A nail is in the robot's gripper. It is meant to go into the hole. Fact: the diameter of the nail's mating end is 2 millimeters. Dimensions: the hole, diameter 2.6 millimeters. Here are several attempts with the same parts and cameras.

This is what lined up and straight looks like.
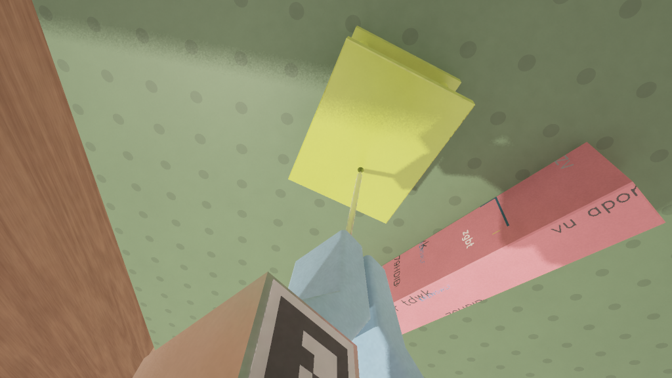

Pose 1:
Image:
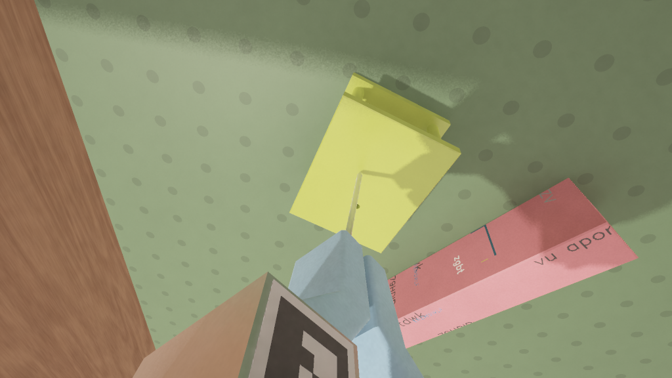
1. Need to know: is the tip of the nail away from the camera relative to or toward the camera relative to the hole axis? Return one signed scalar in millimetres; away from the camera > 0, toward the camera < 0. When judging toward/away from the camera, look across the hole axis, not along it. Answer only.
-17.7

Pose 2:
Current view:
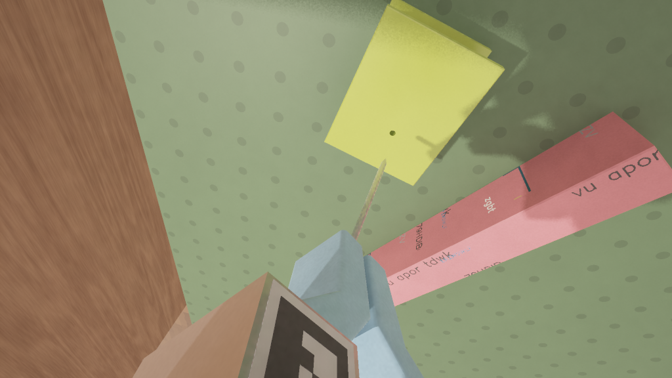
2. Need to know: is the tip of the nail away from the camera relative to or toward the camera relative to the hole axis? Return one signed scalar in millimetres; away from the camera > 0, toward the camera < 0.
-0.7
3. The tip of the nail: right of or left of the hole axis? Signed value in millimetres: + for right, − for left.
-0.9

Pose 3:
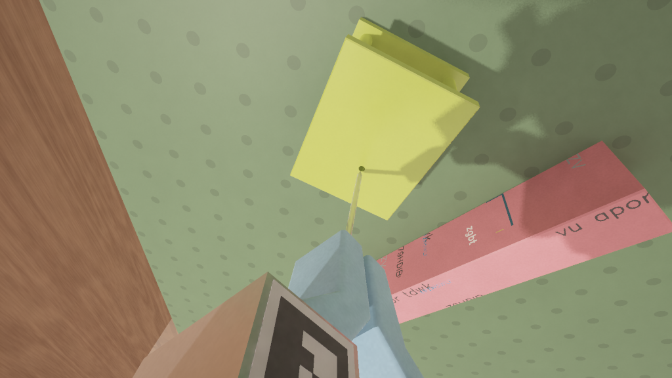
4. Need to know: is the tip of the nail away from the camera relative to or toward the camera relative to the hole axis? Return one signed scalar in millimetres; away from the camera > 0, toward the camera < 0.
0.9
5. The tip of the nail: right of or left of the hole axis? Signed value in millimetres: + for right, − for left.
-0.2

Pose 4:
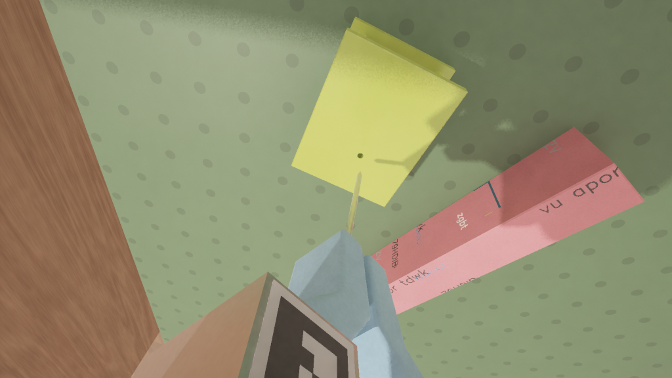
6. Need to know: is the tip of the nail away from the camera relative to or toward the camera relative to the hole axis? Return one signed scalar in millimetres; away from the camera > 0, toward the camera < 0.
1.0
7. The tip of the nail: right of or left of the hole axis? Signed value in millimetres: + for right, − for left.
1.1

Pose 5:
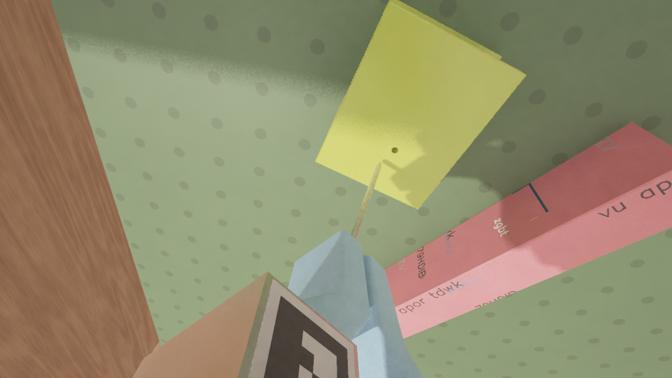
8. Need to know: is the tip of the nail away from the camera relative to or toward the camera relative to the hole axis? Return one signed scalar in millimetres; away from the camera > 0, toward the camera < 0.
4.2
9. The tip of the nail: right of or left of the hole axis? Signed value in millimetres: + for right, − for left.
-5.1
